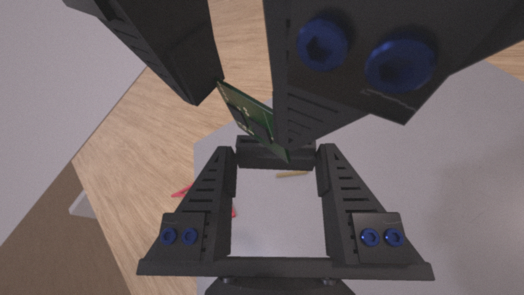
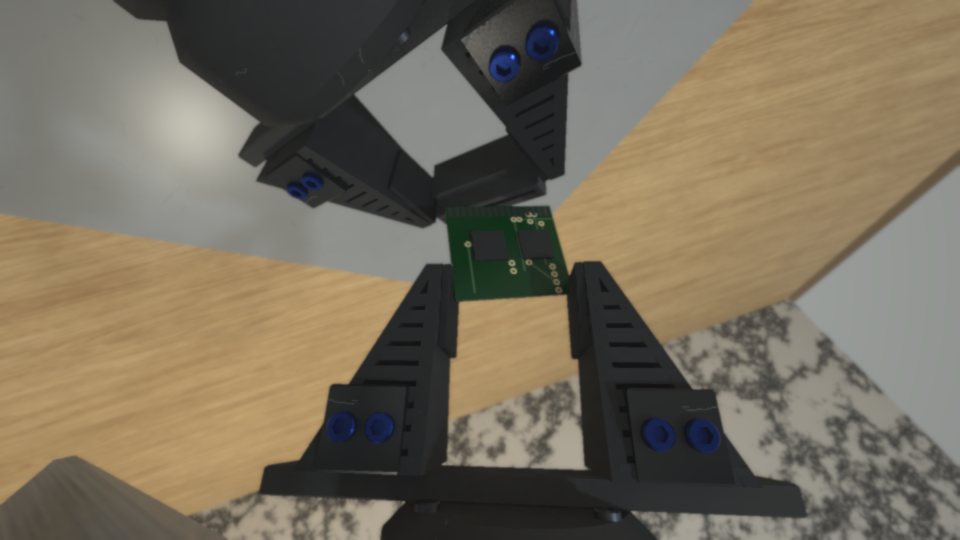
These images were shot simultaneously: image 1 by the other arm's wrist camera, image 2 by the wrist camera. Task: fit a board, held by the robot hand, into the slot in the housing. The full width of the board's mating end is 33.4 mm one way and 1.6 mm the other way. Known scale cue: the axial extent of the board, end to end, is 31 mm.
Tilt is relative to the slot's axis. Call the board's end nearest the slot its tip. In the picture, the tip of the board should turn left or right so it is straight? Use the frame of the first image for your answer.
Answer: left

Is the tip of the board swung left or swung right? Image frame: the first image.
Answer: It's swung right.

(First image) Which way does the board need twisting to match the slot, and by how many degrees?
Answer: Counterclockwise, 41°

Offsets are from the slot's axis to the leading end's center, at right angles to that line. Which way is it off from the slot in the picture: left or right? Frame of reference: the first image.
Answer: Left

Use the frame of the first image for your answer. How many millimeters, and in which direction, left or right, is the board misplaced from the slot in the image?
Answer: 6.2 mm, left

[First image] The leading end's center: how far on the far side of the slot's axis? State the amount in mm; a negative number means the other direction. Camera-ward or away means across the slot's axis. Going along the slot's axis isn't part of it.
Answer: -2.9

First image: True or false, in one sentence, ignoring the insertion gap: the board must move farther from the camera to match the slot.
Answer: True, it must move farther from the camera.

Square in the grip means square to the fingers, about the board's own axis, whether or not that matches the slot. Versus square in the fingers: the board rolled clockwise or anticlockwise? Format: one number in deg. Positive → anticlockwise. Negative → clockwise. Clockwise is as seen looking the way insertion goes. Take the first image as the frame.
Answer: -14

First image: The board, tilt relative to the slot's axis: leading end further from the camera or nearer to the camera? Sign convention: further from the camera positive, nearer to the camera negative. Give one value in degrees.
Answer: -2

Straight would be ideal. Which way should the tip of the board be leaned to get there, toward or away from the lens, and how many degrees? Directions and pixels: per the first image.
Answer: Away from the lens, 2°

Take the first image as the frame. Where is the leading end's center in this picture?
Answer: [262, 142]

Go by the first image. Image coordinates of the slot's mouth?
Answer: [275, 141]

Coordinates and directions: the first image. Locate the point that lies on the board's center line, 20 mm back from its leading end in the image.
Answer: [249, 114]

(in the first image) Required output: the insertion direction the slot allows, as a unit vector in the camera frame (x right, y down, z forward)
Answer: [0.06, 0.51, 0.86]

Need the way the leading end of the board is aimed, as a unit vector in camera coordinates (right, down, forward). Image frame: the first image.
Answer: [0.24, 0.52, 0.82]

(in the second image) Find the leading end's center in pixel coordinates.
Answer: [498, 207]

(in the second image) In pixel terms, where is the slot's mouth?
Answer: [488, 207]

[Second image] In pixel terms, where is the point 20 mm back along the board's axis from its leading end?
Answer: [509, 262]

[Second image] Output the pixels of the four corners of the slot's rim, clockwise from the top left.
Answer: [445, 219], [533, 190], [536, 194], [448, 221]

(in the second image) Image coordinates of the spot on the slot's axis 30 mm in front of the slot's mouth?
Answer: [486, 293]

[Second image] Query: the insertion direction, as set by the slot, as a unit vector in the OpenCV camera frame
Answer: [0.02, -0.92, 0.39]

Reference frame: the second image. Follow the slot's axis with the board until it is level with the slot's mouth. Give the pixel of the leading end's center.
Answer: [498, 197]

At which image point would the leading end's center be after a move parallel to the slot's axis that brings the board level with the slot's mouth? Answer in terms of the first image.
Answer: [262, 146]

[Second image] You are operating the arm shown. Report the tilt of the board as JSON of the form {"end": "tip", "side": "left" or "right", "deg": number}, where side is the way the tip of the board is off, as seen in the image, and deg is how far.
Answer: {"end": "tip", "side": "left", "deg": 9}
